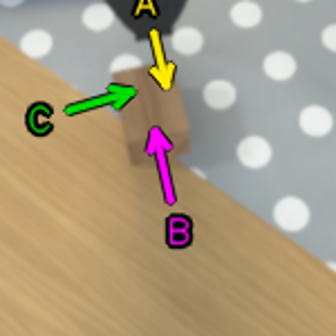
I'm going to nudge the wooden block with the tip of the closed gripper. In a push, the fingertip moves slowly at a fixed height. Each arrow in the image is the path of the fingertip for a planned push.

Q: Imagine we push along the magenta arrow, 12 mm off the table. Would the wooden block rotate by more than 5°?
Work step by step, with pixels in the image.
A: The push goes from (170, 200) to (155, 131).
In the image, it goes mostly up.
The center of mass is at (151, 113).
The push's line passes through the center of mass.
Pushing up, through the center of mass, slides it with almost no turn.
Answer: No
